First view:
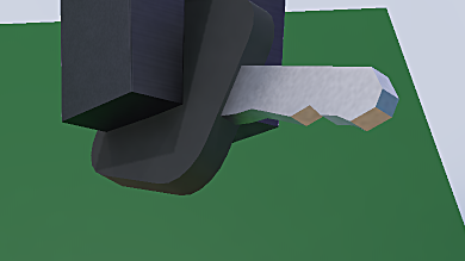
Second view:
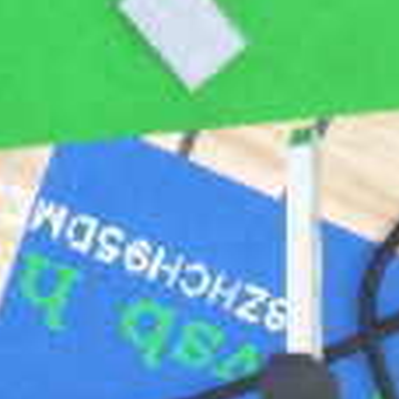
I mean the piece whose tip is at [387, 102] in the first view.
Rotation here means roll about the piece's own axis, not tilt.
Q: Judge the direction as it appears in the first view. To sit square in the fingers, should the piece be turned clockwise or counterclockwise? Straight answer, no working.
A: counterclockwise
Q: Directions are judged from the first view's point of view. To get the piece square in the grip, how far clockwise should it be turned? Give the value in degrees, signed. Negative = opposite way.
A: -14.6
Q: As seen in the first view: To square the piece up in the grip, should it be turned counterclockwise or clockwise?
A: counterclockwise
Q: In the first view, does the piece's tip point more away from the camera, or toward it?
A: toward
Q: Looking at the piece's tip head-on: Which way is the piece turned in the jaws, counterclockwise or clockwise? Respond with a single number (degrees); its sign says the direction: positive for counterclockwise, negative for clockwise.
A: -14.6
